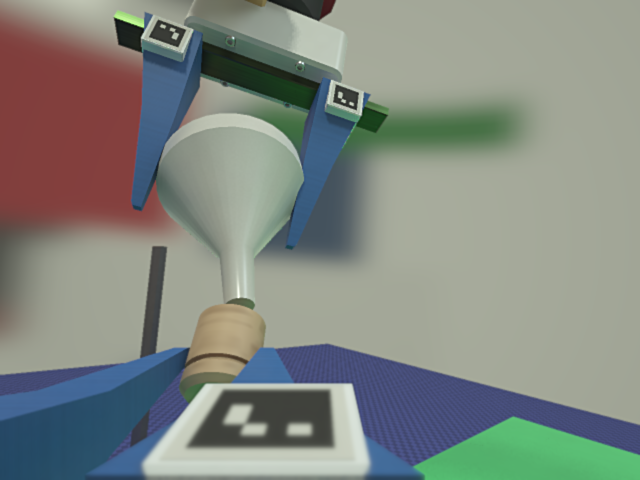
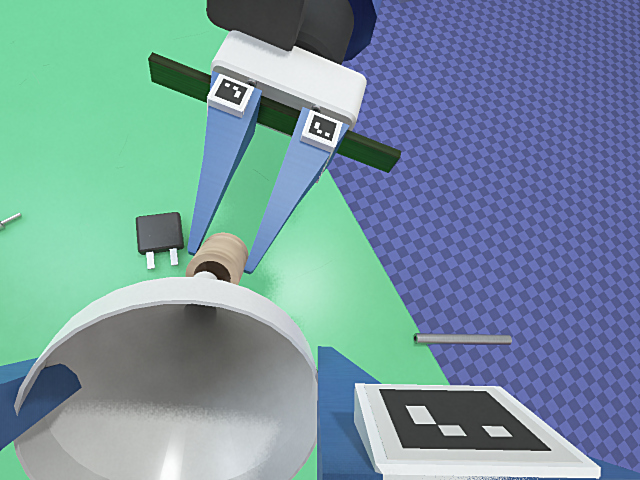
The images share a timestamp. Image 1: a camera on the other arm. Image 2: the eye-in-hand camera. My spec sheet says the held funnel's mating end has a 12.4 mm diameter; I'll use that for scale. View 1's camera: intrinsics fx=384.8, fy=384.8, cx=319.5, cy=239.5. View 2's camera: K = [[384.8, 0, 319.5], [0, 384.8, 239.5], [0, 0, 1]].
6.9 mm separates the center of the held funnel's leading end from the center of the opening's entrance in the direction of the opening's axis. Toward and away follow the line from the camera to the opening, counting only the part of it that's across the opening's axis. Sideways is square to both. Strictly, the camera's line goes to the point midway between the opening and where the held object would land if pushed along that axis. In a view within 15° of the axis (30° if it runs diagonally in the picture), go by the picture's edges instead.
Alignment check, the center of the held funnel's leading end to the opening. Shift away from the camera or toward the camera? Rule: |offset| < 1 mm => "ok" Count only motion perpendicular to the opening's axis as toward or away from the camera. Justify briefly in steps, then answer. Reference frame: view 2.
View 2: tip at (204, 283), opening at (212, 277)
View 1: tip at (239, 306), opening at (232, 325)
Let g be the gap along the axis, d the offset away from view 2's camera, and s the offset to the right in view 2
s ≈ -1.4 mm
In view 2 it looks 3.2 mm out along the axis: 0.52 g + 0.85 d + 0.01 s = 3.2
In view 1 it looks 6.2 mm out along the axis: 0.82 g - 0.52 d - 0.26 s = 6.2
Solving: g = 6.9 mm, d = -0.4 mm
Answer: ok

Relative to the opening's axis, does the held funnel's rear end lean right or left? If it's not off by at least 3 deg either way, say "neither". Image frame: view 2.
right

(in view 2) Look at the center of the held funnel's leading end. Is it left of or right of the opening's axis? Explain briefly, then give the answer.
Tip at (204, 283), opening at (212, 277)
Gap along the axis ≈ 6.9 mm
Pushed straight in, it lands at (209, 275)
Its miss has a component of 3.5 px left
Scale that way ≈ 2.58 px/mm
Offset = 3.5 / 2.58 = 1.4 mm
Answer: left

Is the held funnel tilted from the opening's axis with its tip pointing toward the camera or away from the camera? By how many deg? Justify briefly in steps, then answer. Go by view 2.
If it were straight, the held funnel would be seen about 33° from end-on
It's seen about 26° from end-on
Its rear end leans 33 - 26 = 7° toward the camera, so its tip points away from the camera
Answer: 7 deg away
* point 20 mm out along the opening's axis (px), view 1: (242, 278)
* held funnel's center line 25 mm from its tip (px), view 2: (199, 318)
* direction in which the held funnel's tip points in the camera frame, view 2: [-0.21, -0.34, 0.92]
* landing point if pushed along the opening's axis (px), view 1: (236, 323)

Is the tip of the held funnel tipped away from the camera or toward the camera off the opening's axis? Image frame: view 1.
away

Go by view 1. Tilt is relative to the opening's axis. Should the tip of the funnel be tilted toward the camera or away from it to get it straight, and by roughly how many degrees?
Toward the camera, 3°
